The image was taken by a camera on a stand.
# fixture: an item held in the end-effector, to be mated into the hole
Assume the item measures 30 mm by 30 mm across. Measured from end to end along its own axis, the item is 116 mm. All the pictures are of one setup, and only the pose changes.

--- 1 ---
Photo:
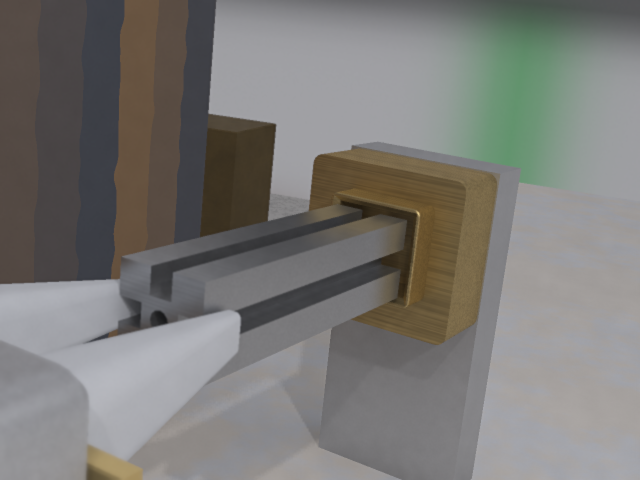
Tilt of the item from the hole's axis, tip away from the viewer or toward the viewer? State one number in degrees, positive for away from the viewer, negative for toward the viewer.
0.0

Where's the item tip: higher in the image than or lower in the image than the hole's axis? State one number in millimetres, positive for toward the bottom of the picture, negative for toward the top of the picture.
0.0

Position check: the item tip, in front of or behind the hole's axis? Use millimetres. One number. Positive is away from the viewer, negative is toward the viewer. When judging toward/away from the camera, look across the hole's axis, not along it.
0.0

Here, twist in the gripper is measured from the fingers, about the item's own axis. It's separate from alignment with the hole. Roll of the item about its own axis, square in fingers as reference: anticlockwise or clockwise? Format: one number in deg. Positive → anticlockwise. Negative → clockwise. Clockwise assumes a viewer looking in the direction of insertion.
0.0

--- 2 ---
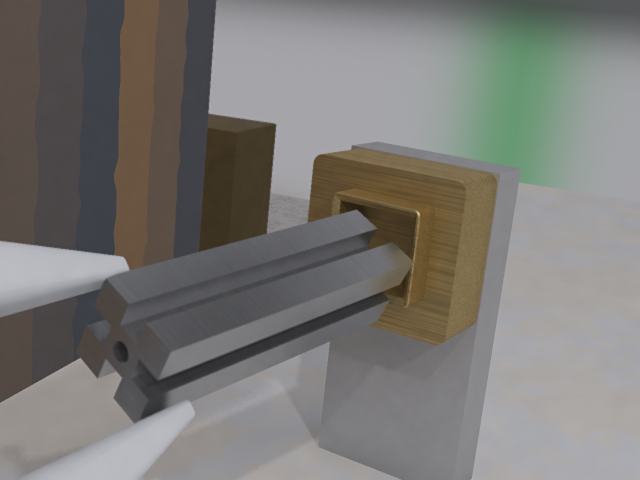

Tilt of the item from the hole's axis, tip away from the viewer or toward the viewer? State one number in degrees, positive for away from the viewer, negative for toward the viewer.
-7.0

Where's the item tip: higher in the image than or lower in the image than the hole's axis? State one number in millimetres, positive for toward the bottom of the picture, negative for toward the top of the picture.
5.3

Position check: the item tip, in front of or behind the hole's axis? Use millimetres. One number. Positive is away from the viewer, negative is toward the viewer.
-1.2

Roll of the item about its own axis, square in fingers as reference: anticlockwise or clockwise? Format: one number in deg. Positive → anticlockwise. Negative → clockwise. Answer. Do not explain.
26.5

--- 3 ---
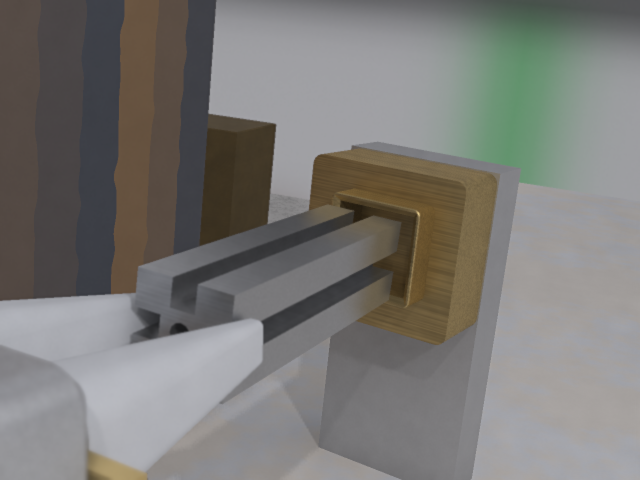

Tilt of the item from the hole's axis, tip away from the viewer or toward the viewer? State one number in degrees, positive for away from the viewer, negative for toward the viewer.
5.5

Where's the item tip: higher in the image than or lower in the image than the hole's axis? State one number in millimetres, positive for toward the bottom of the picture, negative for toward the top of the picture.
-0.6

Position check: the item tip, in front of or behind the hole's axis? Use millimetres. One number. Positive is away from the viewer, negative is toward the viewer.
0.6

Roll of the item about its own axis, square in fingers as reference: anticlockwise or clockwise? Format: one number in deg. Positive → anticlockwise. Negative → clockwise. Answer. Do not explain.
-6.3

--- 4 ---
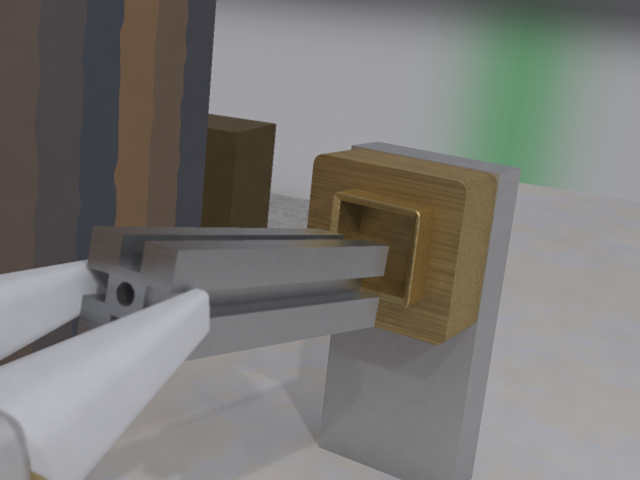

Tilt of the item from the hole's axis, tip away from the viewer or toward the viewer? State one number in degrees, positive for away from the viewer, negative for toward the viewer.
3.9

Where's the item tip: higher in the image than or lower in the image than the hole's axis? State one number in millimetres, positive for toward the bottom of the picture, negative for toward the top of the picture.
6.6

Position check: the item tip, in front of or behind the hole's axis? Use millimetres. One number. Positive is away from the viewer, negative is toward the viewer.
4.3

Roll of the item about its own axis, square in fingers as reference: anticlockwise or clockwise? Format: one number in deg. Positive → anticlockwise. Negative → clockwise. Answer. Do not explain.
-0.2

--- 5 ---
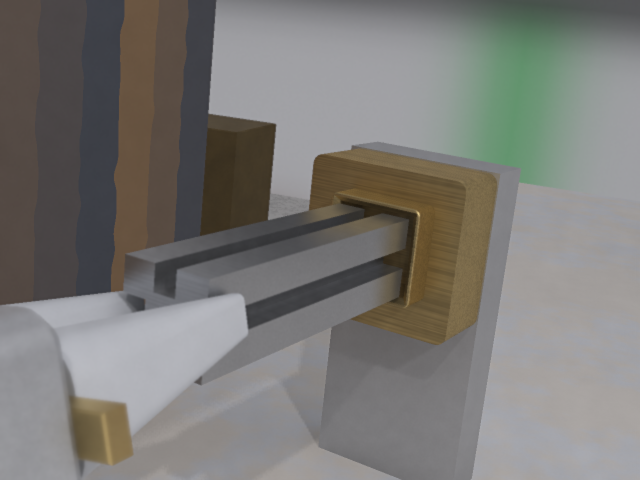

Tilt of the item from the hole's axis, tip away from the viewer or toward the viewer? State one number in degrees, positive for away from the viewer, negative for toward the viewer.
0.1

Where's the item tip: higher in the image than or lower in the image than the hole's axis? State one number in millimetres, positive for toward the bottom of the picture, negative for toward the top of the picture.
-0.1

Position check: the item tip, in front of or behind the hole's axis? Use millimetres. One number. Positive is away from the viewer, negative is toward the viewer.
-0.1

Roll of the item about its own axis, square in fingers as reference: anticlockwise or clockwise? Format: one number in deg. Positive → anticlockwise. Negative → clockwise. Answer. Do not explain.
-13.3

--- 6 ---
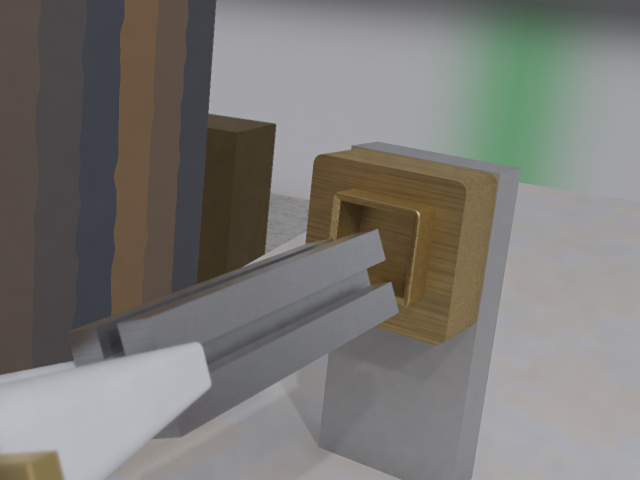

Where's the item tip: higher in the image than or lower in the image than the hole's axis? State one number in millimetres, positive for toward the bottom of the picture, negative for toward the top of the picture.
7.3

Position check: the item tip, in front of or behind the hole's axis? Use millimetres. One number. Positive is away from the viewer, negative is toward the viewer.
-4.2

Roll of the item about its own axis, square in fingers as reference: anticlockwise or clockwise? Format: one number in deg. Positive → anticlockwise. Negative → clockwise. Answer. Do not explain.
0.0

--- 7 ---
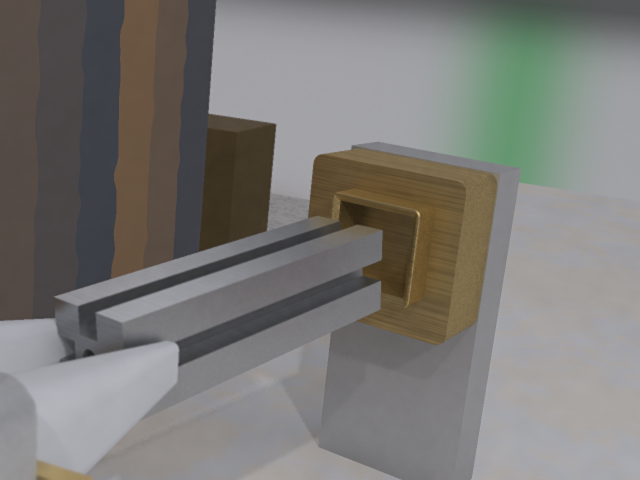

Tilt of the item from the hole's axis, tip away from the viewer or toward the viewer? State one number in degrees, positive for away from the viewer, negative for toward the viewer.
-8.5

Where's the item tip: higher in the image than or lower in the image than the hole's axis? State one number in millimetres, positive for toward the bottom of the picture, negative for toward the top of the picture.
1.7

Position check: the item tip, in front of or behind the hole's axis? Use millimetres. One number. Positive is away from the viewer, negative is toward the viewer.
2.2

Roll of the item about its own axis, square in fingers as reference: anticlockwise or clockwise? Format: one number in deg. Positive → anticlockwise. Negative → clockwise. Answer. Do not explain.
-0.2

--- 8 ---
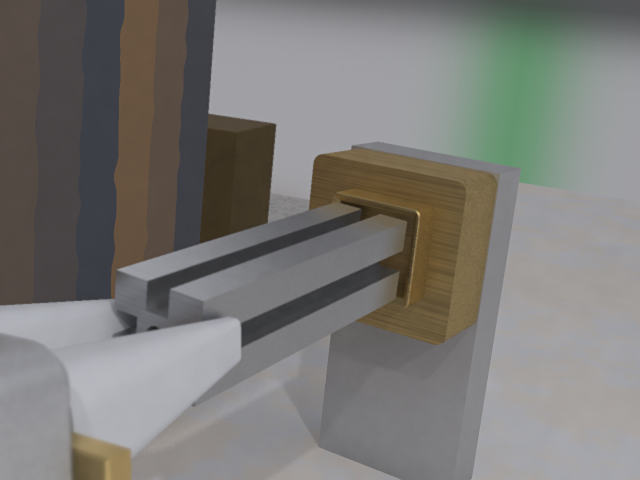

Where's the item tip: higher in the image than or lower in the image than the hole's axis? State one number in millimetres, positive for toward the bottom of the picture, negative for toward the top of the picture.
-0.3

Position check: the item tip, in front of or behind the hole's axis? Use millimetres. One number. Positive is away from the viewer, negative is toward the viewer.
-2.8

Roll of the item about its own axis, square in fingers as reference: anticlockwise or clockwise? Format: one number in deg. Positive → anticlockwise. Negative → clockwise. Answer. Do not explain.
-9.3
